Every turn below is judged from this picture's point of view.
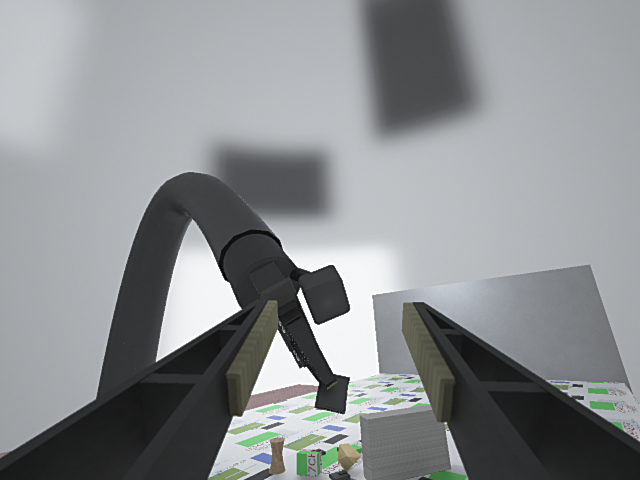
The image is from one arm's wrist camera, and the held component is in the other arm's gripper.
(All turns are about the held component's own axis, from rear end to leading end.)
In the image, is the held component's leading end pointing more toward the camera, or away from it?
toward
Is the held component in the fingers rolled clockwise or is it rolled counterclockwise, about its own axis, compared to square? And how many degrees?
23° clockwise
